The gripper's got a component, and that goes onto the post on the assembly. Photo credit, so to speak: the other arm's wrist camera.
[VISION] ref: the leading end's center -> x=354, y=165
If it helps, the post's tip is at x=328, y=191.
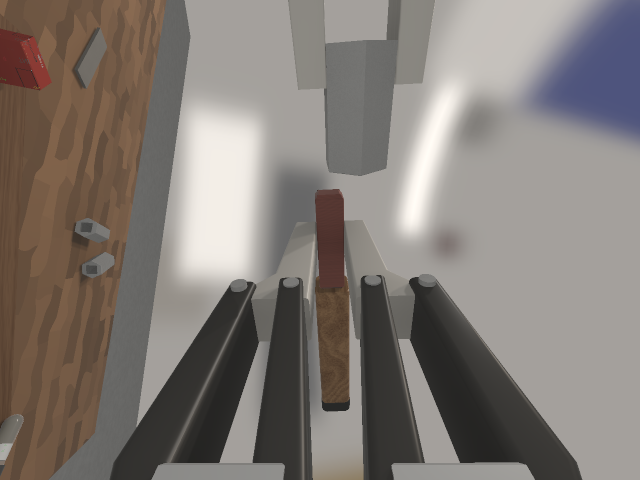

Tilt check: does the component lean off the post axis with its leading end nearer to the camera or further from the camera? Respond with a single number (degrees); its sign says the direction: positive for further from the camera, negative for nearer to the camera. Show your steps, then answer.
If it were straight, the component would be seen about 81° from end-on
It's seen about 72° from end-on
Its rear end leans 81 - 72 = 9° nearer to the camera, so its leading end points further from the camera
Answer: +9
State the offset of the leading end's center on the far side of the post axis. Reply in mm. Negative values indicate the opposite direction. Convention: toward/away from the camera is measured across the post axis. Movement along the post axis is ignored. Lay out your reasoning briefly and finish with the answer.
Leading end at x=354, y=165, post at x=328, y=191
Gap along the axis ≈ 11.9 mm
Pushed straight on, it lands at x=354, y=193
Its miss has a component of 1.8 px nearer to the camera
Scale that way ≈ 0.57 px/mm
Offset = 1.8 / 0.57 = 3.2 mm
Answer: -3.2
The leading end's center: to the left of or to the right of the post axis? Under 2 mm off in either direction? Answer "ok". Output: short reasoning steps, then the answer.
Leading end at x=354, y=165, post at x=328, y=191
Gap along the axis ≈ 11.9 mm
Pushed straight on, it lands at x=354, y=193
Its miss has a component of 26.1 px to the right
Scale that way ≈ 2.23 px/mm
Offset = 26.1 / 2.23 = 11.7 mm
Answer: right
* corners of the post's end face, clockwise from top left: x=317, y=189, x=339, y=188, x=341, y=194, x=317, y=195
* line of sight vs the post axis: 75°
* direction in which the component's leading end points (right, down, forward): [0.04, 0.84, 0.54]
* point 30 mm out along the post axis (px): x=326, y=120
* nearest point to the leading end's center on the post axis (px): x=327, y=165
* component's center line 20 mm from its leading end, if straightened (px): x=355, y=113
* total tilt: 8°
